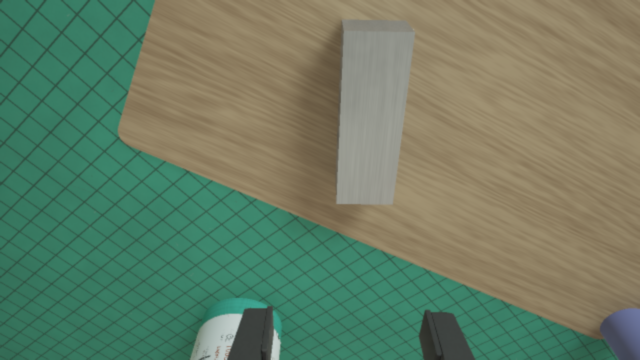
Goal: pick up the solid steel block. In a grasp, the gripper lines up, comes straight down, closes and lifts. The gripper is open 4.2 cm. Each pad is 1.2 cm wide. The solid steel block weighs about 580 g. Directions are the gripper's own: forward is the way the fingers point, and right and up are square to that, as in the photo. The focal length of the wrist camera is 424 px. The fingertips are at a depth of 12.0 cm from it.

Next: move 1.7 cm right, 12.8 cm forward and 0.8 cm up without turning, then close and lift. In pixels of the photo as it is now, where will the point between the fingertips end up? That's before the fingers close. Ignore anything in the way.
(369, 115)

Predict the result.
It's held firmly, and lifts cleanly.

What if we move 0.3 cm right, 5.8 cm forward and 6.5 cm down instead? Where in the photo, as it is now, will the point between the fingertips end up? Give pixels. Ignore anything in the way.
(340, 313)

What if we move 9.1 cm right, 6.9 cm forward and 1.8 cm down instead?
(540, 227)

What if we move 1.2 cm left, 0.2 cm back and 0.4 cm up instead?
(305, 316)
